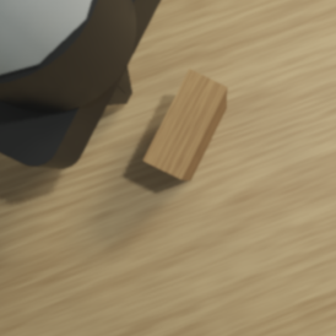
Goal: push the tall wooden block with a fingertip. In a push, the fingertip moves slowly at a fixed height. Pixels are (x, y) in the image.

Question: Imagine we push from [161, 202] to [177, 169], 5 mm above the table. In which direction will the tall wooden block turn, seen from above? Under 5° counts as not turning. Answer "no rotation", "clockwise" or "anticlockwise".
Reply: no rotation
